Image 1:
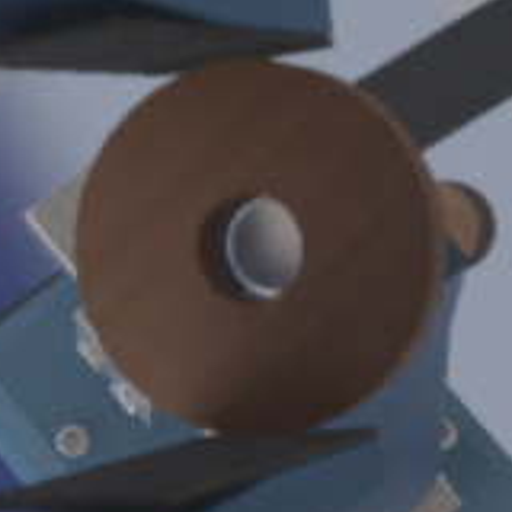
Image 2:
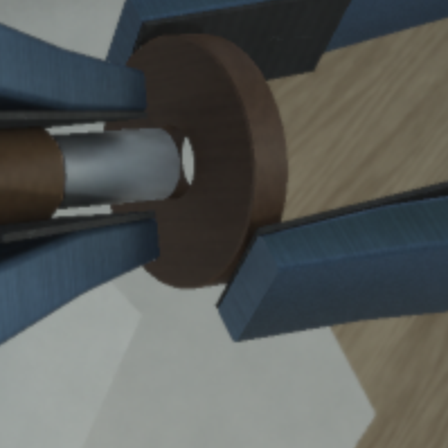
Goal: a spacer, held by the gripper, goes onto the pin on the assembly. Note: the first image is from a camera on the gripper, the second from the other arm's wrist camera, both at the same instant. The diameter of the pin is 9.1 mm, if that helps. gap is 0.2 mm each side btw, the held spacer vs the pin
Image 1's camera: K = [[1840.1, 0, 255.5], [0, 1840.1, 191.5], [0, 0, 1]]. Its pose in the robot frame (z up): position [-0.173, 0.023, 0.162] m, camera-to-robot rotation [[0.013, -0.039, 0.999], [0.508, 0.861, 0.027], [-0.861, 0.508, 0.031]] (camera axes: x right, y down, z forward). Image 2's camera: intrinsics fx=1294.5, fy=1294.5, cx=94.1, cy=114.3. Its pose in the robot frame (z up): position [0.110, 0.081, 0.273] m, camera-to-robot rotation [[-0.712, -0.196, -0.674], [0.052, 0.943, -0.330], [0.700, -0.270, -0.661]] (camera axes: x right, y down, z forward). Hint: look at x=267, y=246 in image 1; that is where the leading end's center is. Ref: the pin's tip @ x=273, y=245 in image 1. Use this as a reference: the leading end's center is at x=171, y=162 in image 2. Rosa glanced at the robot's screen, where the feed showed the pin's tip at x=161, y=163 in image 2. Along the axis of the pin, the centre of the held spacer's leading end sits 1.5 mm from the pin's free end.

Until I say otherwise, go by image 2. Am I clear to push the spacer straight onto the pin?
Yes. It's lined up and straight, so push it straight on.
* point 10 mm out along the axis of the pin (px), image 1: x=237, y=249
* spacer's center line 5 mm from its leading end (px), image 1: x=249, y=248
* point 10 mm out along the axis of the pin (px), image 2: x=223, y=158
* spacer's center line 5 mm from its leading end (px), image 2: x=202, y=159
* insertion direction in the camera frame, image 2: [-0.84, 0.05, -0.54]
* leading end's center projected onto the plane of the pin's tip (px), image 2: x=161, y=162
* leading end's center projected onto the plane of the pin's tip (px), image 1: x=272, y=245
